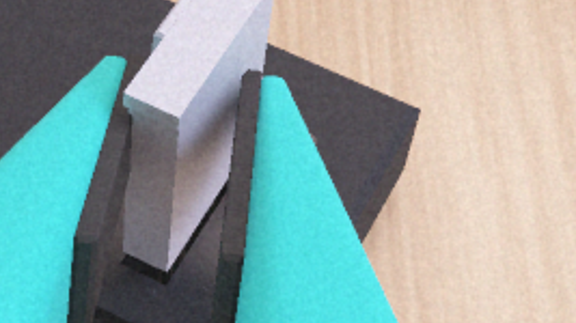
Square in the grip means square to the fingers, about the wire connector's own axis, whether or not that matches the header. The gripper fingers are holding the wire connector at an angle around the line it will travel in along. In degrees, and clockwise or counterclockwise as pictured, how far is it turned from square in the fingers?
21 degrees, clockwise
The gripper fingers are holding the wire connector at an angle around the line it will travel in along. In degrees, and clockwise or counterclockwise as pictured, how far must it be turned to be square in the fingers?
21 degrees, counterclockwise
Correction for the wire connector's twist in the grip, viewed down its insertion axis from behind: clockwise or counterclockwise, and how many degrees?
Counterclockwise 21°
